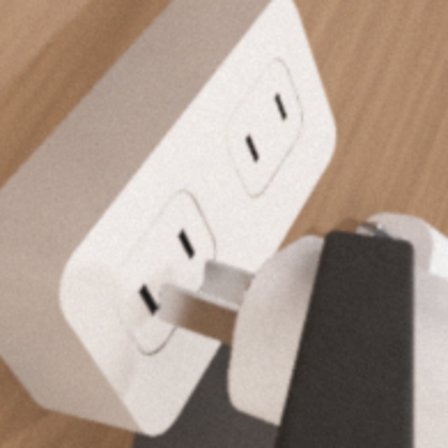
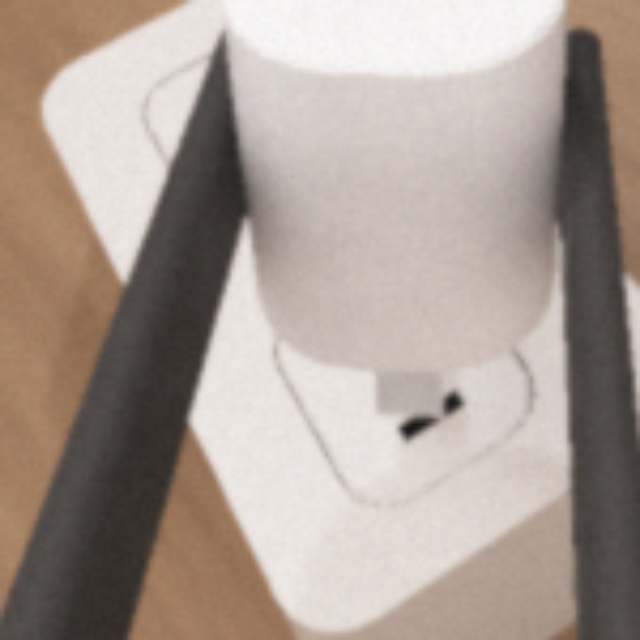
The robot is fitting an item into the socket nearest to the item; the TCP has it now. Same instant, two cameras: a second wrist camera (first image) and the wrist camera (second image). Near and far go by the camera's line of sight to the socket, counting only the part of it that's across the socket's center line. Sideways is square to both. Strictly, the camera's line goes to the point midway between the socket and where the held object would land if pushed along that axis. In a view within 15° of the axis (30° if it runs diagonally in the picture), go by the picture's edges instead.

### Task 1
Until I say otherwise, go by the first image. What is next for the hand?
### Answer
Tilt the item's tail end 8° up in the image and 5° toward the camera, pivoting on its tip. Roll it 31° counterclockwise, as seen from its tail end. Move the item 2.1 mm up in the image. Then guide it straight in.

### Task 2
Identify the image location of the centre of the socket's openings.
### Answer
(168,271)

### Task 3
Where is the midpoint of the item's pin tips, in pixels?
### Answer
(183,287)

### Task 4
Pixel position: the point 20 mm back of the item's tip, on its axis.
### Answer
(283,322)

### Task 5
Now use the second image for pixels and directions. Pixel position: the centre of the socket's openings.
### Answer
(401,367)

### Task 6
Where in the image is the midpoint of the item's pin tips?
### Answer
(413,353)

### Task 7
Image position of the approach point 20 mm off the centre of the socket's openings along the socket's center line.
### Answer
(361,251)

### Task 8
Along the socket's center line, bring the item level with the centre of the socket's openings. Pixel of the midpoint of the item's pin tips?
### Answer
(420,373)

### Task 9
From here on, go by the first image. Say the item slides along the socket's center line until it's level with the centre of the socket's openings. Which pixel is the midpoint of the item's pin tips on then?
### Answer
(165,283)

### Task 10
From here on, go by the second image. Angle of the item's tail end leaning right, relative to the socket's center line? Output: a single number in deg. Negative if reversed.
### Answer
9

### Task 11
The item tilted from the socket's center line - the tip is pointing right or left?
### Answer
Left
